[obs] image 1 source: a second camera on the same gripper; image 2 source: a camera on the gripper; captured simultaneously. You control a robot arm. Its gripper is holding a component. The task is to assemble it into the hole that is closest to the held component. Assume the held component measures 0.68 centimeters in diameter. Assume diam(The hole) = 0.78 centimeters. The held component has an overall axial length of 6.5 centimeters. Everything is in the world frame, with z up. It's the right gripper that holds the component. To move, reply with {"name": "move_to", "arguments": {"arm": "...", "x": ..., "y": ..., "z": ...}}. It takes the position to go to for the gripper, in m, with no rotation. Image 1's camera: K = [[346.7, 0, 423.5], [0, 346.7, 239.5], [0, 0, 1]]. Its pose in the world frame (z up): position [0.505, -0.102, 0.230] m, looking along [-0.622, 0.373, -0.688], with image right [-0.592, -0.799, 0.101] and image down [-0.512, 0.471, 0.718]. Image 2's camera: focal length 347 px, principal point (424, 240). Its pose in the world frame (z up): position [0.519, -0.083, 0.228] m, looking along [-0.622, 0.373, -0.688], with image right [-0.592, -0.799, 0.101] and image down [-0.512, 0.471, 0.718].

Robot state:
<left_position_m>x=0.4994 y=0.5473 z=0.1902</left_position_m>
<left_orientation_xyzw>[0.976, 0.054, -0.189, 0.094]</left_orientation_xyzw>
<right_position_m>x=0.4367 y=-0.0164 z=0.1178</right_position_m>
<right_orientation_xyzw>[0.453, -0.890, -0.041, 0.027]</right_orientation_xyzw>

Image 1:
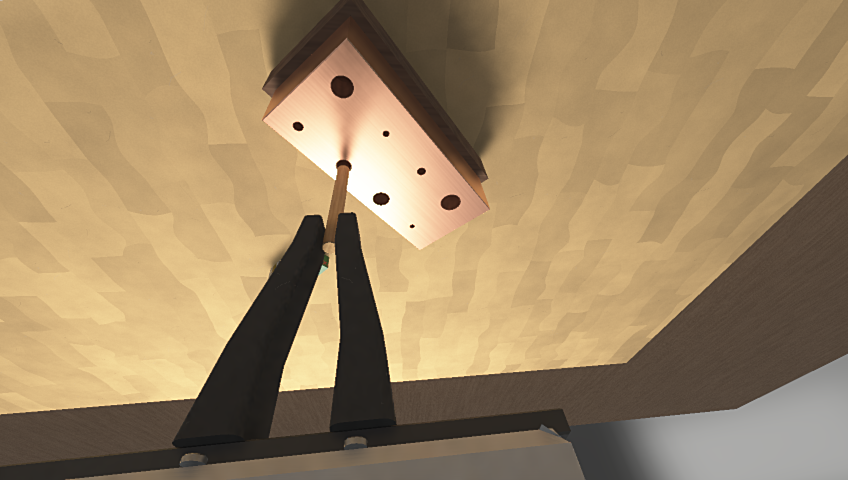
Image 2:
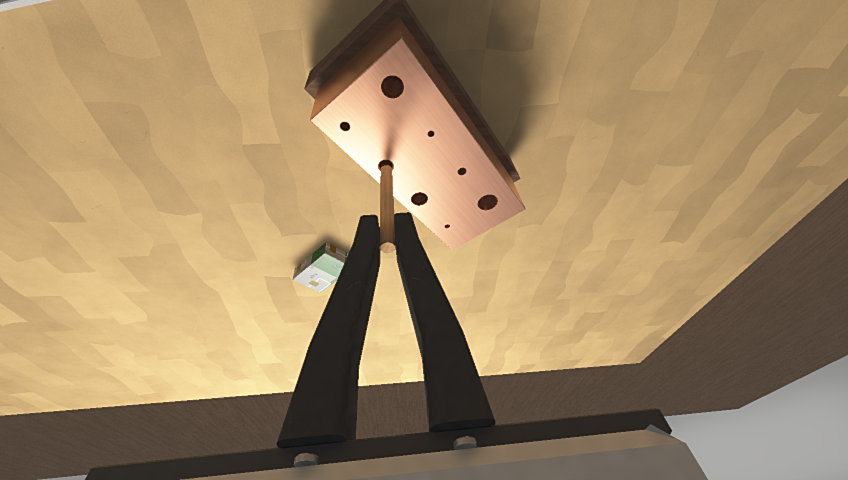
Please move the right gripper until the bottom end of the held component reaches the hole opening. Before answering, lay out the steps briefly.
Now at x=0.4367 y=-0.0164 z=0.1178
Move by x=0.0000 y=0.0002 z=-0.0041
x: 0.4367 + 0.0000 = 0.4367
y: -0.0164 + 0.0002 = -0.0162
z: 0.1178 - 0.0041 = 0.1137
=> {"name": "move_to", "arguments": {"arm": "right", "x": 0.4367, "y": -0.0162, "z": 0.1137}}

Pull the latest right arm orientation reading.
[0.453, -0.890, -0.041, 0.027]
